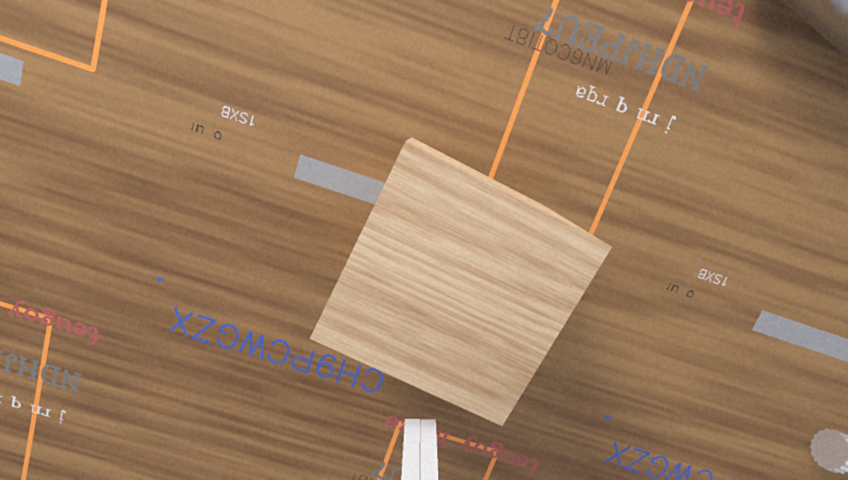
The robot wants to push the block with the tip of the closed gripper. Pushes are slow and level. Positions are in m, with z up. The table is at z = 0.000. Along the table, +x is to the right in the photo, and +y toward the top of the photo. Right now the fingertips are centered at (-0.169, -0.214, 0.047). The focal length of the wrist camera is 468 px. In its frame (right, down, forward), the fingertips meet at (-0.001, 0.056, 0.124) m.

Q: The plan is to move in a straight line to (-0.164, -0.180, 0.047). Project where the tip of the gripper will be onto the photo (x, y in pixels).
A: (443, 329)

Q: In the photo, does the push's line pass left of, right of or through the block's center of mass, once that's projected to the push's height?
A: Through it

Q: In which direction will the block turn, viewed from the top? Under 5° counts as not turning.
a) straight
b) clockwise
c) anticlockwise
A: a
